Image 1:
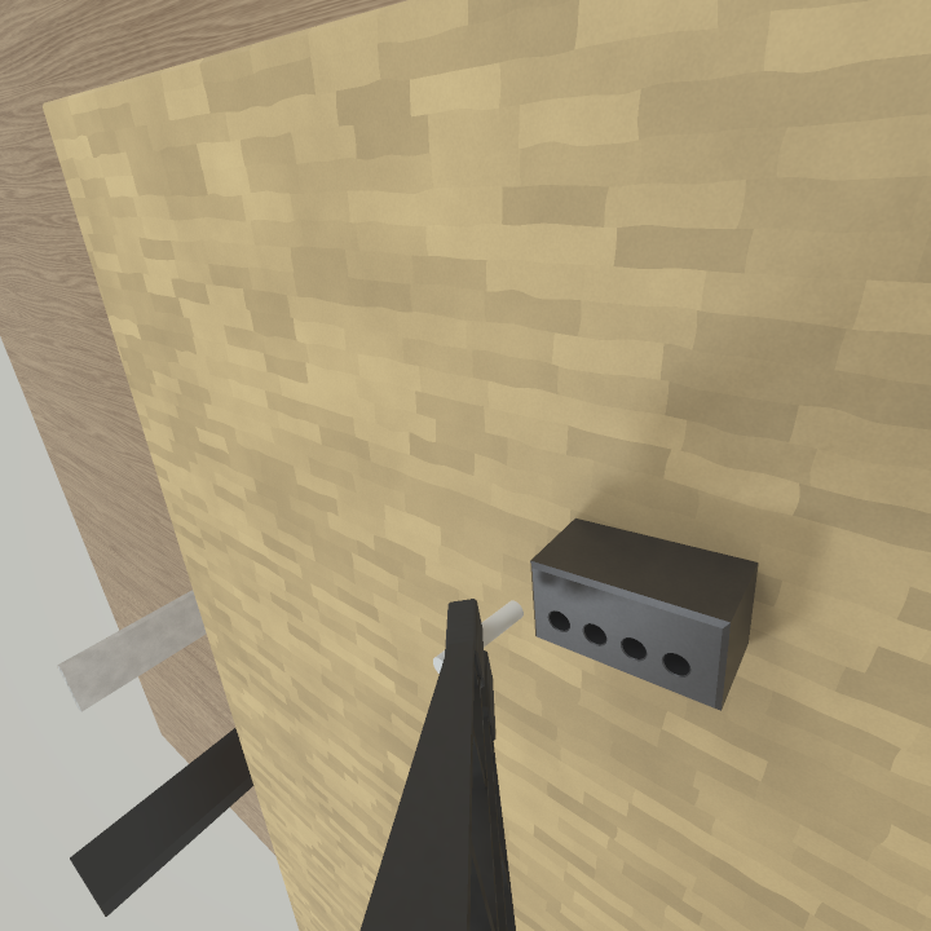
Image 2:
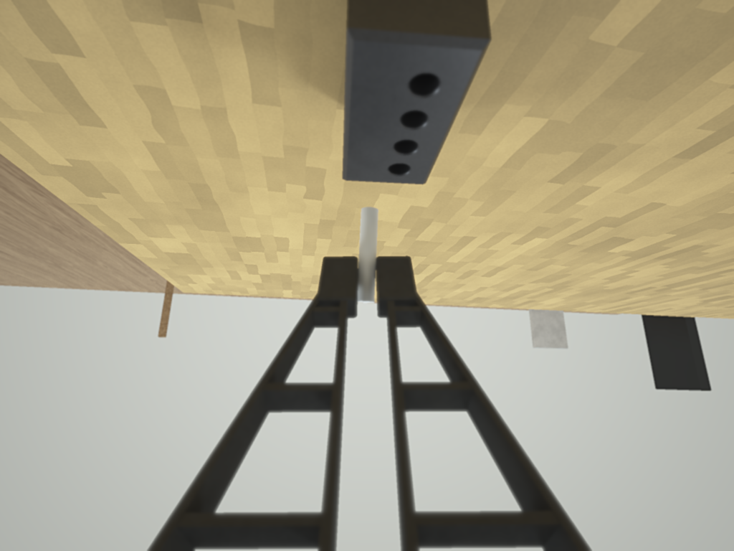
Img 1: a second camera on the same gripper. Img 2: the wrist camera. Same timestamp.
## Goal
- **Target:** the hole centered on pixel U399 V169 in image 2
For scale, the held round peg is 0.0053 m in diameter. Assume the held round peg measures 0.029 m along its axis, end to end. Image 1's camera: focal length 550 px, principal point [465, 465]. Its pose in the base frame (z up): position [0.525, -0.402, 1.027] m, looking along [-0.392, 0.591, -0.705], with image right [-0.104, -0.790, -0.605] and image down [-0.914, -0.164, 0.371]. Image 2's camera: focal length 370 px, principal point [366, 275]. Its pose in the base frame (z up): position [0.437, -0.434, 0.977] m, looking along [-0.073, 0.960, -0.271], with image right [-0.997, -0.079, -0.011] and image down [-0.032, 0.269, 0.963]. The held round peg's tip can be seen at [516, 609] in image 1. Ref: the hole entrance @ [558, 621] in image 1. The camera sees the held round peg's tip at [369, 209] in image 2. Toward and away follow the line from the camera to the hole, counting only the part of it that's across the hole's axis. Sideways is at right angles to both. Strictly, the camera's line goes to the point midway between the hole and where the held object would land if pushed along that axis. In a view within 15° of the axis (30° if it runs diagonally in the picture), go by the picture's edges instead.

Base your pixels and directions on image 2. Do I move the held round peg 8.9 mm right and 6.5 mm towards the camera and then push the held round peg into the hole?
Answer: No. Swing the held round peg's rear end 2 degrees right and 7 degrees towards the camera, pivoting on its tip. Then make that move, and slide it straight in.

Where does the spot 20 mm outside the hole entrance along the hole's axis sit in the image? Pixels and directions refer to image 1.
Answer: [521, 665]

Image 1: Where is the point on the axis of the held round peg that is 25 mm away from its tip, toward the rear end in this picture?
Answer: [450, 659]

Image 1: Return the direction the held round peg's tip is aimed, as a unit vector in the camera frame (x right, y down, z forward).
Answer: [0.70, -0.32, 0.64]

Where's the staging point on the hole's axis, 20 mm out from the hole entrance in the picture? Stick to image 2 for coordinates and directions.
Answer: [400, 232]

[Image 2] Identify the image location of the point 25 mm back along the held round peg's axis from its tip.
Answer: [366, 290]

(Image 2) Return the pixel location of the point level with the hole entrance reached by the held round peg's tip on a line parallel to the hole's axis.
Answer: [370, 181]

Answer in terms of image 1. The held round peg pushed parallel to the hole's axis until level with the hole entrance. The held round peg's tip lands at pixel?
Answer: [534, 590]
